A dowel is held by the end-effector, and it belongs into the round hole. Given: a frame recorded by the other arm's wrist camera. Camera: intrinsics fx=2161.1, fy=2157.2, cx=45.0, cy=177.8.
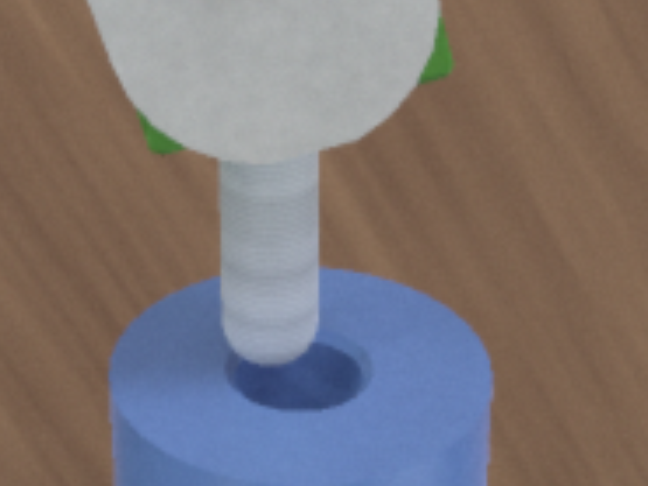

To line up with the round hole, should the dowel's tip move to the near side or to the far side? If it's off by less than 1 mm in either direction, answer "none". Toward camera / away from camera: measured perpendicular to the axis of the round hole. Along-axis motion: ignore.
none

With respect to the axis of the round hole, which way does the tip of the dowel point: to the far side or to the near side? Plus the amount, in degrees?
0.0 degrees

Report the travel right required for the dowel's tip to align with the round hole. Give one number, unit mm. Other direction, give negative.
1.2

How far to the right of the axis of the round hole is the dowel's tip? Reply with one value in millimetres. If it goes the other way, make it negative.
-1.2
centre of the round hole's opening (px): [298, 367]
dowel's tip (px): [270, 356]
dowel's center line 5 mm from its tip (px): [269, 259]
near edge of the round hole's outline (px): [299, 405]
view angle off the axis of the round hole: 55.1 degrees
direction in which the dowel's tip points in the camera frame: [0.06, 0.87, 0.50]

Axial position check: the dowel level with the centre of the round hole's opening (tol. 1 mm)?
yes
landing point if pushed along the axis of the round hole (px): [270, 363]
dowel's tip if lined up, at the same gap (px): [298, 361]
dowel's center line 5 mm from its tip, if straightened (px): [269, 259]
